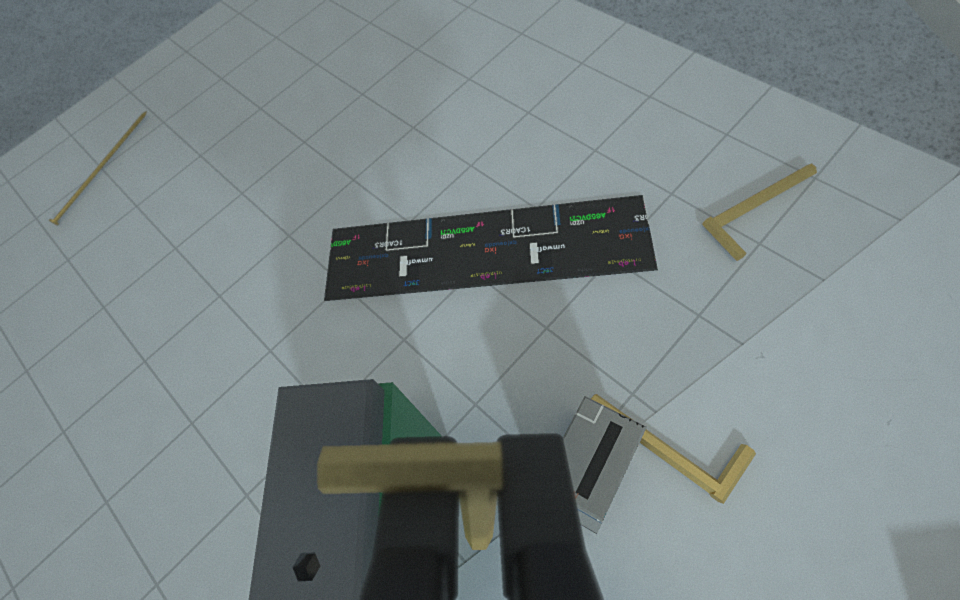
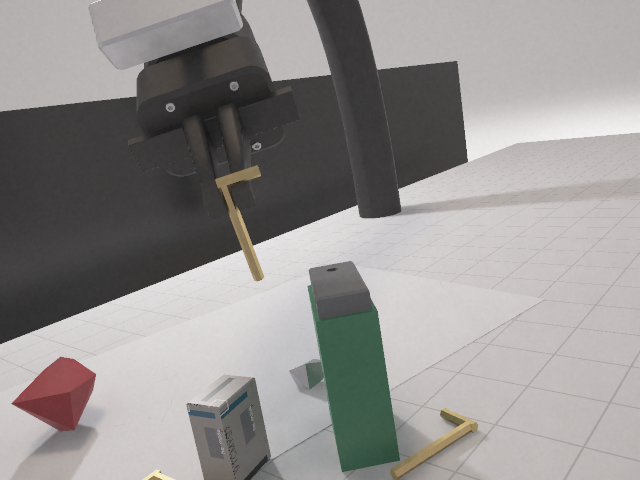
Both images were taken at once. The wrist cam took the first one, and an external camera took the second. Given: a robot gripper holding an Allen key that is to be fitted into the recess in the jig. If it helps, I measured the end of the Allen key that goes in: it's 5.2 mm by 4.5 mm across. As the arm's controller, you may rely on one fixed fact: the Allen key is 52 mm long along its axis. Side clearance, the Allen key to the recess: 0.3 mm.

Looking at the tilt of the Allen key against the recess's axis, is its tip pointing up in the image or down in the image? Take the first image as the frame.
Down
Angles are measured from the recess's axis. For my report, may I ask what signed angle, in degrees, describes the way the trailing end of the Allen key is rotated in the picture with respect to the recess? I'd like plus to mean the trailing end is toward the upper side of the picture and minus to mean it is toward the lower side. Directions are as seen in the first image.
+6°
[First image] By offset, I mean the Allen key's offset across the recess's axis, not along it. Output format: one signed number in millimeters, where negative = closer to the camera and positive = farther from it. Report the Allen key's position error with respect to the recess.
-34
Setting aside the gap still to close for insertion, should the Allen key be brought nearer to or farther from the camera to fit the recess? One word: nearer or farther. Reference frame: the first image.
farther
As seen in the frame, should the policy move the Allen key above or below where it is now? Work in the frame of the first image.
Below
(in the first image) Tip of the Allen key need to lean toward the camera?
Yes
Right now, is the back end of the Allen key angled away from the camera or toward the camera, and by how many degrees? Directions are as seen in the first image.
Toward the camera, 8 degrees
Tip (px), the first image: (479, 537)
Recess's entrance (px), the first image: (306, 566)
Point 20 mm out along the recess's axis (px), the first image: (254, 563)
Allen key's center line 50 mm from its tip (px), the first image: (477, 463)
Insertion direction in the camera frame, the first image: [0.15, 0.45, 0.88]
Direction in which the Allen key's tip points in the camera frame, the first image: [0.00, 0.53, 0.85]
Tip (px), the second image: (259, 279)
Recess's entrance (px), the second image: (331, 269)
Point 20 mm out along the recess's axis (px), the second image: (325, 229)
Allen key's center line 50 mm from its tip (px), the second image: (222, 180)
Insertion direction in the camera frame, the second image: [0.16, 0.96, 0.22]
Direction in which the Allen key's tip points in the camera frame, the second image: [0.30, 0.90, 0.30]
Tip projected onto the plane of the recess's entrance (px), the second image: (260, 285)
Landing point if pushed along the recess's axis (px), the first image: (481, 538)
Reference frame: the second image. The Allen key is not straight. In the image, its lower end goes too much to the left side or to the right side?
right
